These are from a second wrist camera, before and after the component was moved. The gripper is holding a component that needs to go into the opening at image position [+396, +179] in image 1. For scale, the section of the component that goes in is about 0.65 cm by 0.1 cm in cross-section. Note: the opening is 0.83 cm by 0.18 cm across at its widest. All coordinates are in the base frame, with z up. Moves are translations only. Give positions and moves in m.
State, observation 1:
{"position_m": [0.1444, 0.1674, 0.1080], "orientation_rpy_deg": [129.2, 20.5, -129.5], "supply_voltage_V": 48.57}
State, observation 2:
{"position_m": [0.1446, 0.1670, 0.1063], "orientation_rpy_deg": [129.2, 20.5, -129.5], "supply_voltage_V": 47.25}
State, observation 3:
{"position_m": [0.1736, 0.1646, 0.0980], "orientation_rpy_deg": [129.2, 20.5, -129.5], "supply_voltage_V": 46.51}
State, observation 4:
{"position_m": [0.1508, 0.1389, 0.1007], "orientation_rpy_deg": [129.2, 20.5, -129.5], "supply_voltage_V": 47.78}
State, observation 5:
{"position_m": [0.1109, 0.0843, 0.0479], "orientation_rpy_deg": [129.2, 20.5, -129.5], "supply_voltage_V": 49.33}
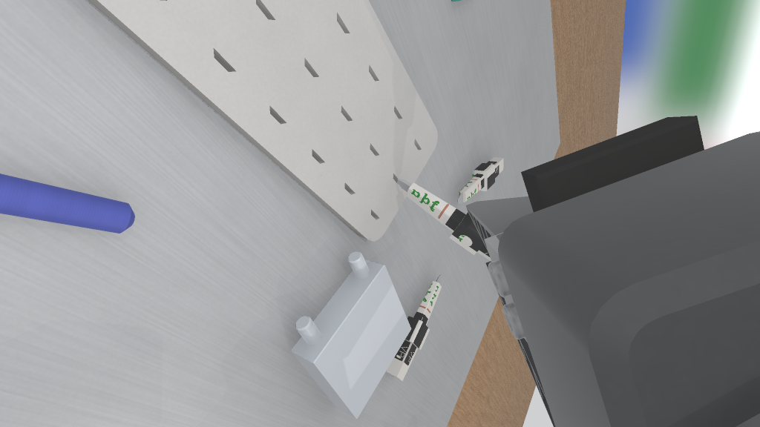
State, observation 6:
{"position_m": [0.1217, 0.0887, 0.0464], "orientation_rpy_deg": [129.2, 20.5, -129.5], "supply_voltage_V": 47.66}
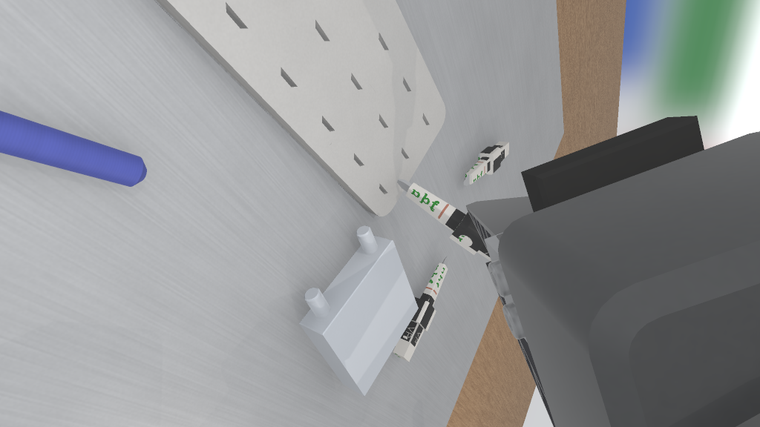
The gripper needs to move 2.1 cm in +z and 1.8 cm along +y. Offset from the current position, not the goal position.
[0.0000, 0.0180, 0.0210]

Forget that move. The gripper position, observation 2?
[0.1446, 0.1670, 0.1063]

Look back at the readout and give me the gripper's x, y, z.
[0.1217, 0.0887, 0.0464]
